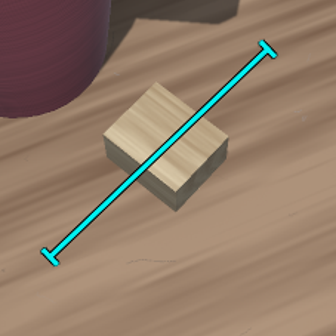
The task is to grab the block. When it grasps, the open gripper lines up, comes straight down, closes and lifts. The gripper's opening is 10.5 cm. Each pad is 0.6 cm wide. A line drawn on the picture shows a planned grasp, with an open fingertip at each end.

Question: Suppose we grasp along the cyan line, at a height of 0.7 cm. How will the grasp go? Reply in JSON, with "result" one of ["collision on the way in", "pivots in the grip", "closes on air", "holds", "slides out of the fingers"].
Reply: {"result": "holds"}
